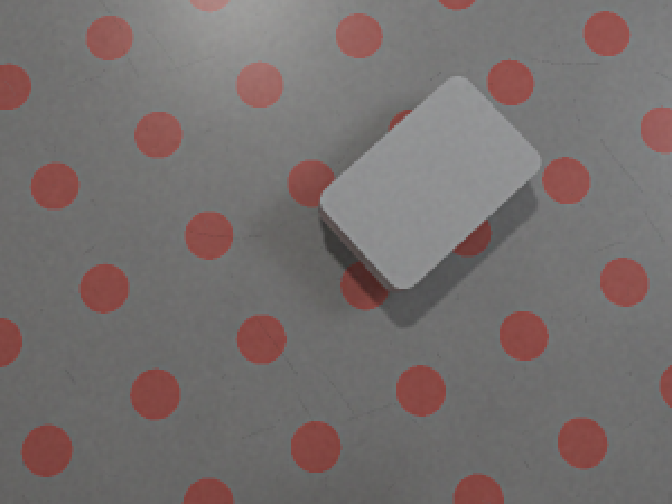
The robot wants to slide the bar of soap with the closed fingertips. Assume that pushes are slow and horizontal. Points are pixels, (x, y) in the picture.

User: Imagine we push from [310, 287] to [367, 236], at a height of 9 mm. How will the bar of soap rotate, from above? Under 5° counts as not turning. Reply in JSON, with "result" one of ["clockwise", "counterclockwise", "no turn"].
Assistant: {"result": "no turn"}
